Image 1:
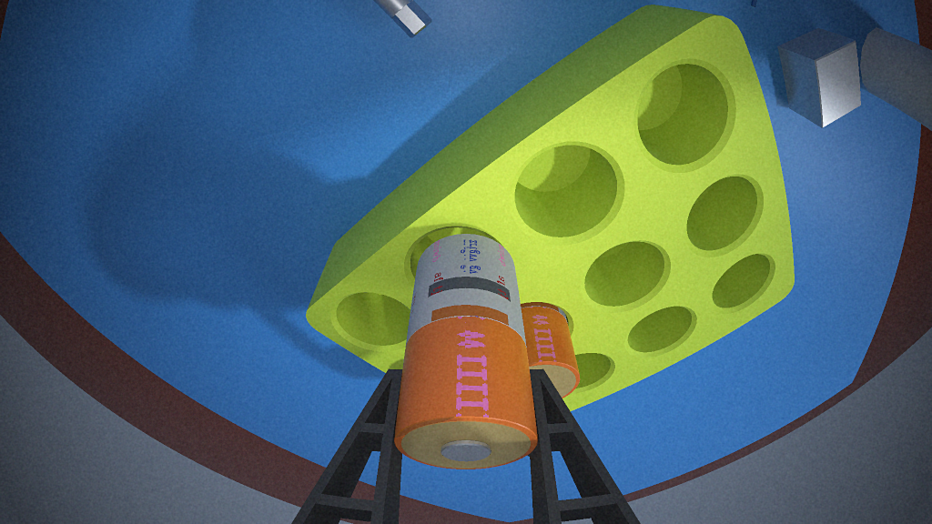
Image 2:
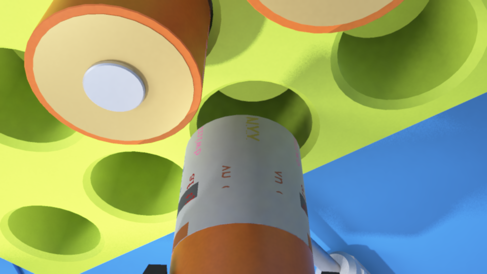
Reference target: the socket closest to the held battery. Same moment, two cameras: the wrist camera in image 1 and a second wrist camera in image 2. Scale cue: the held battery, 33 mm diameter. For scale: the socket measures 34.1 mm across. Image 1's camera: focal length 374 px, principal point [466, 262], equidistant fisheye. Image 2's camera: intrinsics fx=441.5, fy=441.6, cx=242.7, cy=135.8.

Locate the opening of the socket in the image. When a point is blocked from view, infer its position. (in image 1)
[457, 270]
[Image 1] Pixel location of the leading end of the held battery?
[465, 273]
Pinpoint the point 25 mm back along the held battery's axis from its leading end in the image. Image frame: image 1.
[465, 330]
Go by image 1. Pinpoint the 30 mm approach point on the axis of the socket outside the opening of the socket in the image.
[455, 336]
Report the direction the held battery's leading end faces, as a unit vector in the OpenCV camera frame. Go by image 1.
[0.00, -0.64, 0.77]
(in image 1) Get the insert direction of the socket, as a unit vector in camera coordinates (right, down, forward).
[0.00, -0.64, 0.77]
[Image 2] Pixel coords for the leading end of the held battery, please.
[242, 156]
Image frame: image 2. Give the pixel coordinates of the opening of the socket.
[254, 131]
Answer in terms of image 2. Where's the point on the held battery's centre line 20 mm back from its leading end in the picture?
[242, 213]
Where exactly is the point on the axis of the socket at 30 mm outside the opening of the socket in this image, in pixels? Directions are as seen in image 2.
[256, 216]
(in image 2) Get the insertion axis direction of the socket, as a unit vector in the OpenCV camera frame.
[0.00, -0.70, 0.72]
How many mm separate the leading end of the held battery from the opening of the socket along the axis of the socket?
6.4 mm
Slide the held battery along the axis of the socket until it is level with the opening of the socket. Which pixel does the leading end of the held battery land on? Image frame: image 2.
[242, 141]
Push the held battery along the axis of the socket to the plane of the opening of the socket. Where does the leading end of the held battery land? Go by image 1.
[465, 261]
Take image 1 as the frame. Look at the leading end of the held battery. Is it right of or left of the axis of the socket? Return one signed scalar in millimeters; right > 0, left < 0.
3.0
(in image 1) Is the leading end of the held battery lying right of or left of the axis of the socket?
right
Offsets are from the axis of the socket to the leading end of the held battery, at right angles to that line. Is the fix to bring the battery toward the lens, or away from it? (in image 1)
Away from the lens, 4.3 mm.
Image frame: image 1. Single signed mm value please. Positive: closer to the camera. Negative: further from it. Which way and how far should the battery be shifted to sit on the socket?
-4.3
